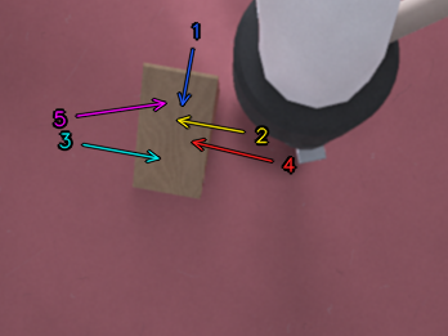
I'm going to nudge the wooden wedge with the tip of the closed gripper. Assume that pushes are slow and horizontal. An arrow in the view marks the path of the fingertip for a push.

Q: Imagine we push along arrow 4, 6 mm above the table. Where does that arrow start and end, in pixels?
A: From [271, 161] to [193, 142]

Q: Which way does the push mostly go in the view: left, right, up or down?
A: left

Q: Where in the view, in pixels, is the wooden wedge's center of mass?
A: [177, 119]

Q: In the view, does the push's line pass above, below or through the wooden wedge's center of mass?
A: Below it

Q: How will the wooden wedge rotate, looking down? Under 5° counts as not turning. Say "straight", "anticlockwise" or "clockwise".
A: clockwise
